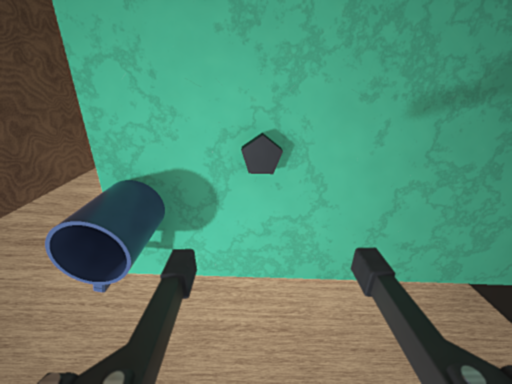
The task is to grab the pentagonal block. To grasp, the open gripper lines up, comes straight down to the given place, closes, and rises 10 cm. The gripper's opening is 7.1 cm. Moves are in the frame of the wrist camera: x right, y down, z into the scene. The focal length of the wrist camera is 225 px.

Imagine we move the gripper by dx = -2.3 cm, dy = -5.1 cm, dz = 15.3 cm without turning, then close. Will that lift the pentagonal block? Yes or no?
No
